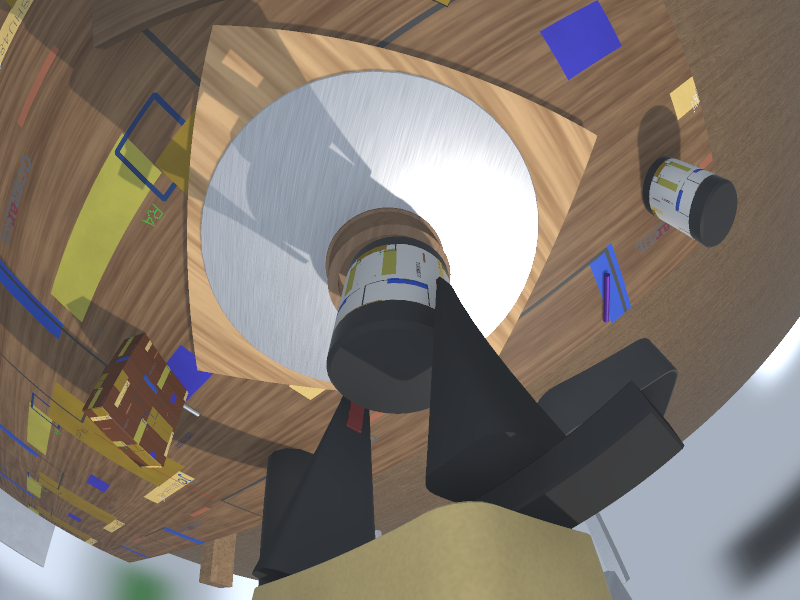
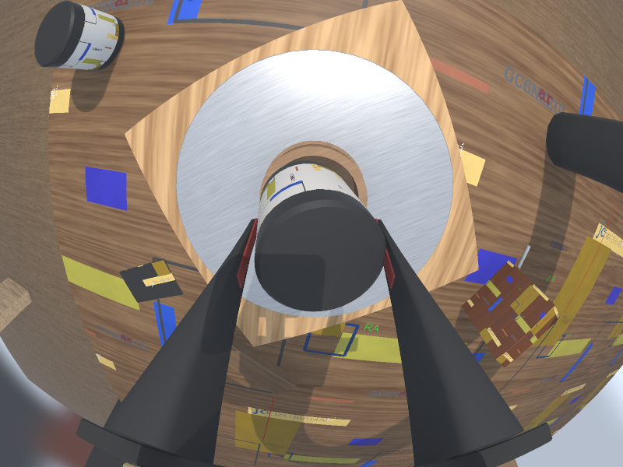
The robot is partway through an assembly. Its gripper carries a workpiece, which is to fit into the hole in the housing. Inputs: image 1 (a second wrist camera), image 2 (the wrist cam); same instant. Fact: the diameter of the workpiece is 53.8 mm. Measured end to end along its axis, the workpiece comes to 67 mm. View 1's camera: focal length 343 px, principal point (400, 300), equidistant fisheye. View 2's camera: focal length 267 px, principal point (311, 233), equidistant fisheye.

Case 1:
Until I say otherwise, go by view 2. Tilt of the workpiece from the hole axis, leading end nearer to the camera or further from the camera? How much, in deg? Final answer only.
nearer, 3.8°
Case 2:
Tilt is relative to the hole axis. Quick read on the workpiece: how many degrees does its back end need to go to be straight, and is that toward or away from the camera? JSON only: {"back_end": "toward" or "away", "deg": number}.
{"back_end": "toward", "deg": 3.8}
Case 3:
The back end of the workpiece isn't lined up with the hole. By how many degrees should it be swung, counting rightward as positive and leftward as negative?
-9.2°
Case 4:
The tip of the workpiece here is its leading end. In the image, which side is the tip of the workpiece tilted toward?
Left
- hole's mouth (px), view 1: (390, 283)
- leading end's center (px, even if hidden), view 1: (397, 280)
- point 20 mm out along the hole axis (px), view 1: (395, 303)
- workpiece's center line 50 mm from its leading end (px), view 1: (396, 346)
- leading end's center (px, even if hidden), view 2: (304, 202)
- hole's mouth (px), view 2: (313, 201)
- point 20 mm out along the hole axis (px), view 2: (313, 211)
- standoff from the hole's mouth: 4.5 mm
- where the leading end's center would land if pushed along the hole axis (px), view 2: (304, 200)
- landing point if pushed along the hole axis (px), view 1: (396, 276)
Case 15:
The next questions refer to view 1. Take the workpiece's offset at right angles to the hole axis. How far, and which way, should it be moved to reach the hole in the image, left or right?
4.4 mm left
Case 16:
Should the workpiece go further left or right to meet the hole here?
left
